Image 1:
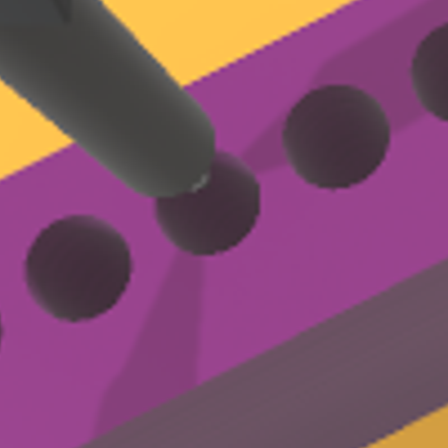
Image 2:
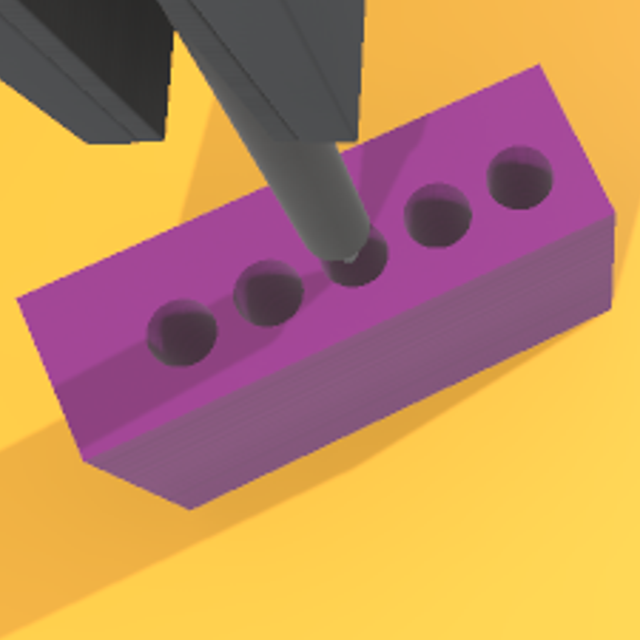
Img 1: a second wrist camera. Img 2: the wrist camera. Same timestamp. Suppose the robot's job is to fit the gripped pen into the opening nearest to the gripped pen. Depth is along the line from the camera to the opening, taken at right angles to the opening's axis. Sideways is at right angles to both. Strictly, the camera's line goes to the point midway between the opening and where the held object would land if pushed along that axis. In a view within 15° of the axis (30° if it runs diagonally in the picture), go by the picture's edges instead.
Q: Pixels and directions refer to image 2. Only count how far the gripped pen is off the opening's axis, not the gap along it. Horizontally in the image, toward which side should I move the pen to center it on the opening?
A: The right.

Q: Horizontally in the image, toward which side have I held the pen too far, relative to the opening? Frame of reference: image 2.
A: The left.

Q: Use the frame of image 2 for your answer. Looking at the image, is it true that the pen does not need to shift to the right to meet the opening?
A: No

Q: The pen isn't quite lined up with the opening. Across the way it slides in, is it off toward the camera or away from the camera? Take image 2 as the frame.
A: toward
